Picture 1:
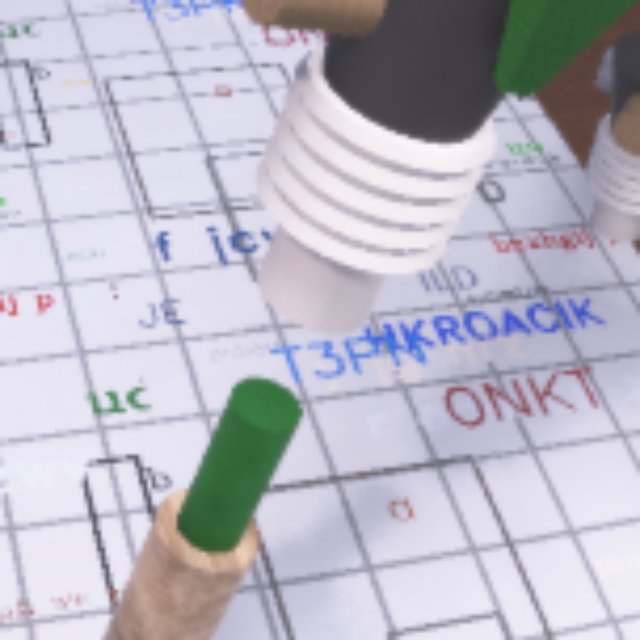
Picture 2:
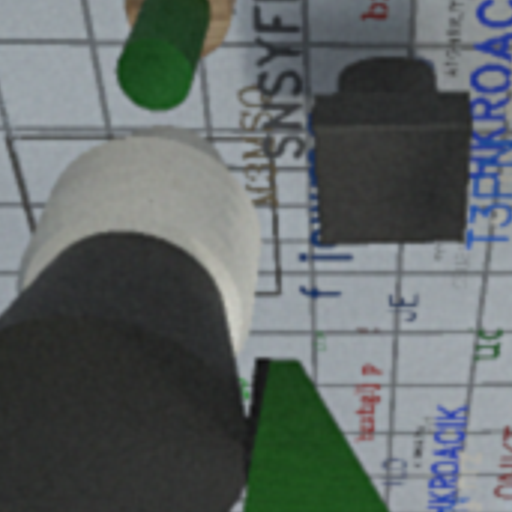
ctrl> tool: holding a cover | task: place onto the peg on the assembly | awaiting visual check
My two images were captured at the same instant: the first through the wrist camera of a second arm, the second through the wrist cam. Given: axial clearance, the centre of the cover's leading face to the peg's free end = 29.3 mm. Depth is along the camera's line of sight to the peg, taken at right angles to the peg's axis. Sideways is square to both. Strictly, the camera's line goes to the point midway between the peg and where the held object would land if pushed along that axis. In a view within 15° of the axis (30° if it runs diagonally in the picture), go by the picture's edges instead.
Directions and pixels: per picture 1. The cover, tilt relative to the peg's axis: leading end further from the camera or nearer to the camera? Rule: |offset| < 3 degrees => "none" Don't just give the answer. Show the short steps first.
Leading end at (312, 294)
50 mm back along its center line: (437, 10)
If it were straight, that would be at (437, 10)
The difference has a component of 0.0 px further from the camera
At about 2.95 px/mm, that's 0.0 / 2.95 = 0.0 mm
Its tail end leans asin(0.0 / 50) = 0° that way
Final answer: none
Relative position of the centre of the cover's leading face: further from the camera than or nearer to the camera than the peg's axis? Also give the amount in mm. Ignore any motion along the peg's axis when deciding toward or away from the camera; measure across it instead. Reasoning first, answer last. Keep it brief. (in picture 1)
Picture 1: leading end at (312, 294), peg at (267, 403)
Picture 2: leading end at (170, 180), peg at (154, 75)
Let g be the gap along the axis, d the offset away from picture 1's camera, and s the offset to the right in picture 1
s ≈ -0.6 mm
In picture 1 it looks 17.7 mm out along the axis: 0.76 g + 0.64 d = 17.7
In picture 2 it looks 7.2 mm across the axis (right is positive): -0.99 d + 0.16 s = 7.2
Solving: g = 29.5 mm, d = -7.4 mm
Final answer: nearer, 7.4 mm
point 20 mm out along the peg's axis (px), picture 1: (307, 315)
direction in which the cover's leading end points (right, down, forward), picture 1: [-0.22, 0.70, 0.68]
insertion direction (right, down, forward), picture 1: [-0.22, 0.70, 0.68]
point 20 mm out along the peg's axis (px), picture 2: (136, 125)
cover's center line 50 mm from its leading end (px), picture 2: (116, 374)
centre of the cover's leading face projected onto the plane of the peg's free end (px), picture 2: (192, 102)
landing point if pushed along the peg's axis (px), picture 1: (251, 429)
